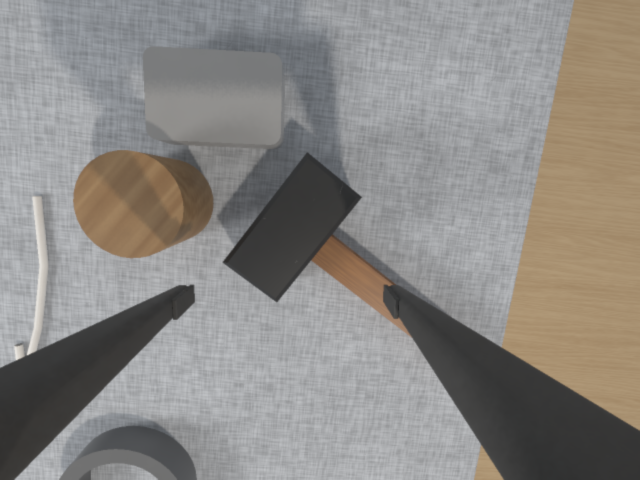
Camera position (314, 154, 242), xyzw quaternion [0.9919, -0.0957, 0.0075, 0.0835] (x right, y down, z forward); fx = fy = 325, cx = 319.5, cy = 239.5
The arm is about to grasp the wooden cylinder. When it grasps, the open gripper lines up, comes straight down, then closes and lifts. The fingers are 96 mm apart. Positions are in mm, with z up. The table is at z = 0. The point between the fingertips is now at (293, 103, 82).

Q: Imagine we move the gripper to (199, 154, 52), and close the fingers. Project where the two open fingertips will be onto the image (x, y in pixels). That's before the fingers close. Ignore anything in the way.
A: (29, 223) and (198, 224)

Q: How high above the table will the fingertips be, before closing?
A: 52 mm

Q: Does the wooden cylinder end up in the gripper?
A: Yes

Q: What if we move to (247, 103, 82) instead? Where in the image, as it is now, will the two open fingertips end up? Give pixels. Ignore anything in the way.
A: (106, 310) and (295, 309)

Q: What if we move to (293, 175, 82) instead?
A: (156, 148) and (359, 151)

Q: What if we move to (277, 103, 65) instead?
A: (176, 288) and (347, 288)

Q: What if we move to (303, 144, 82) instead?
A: (192, 209) and (388, 210)
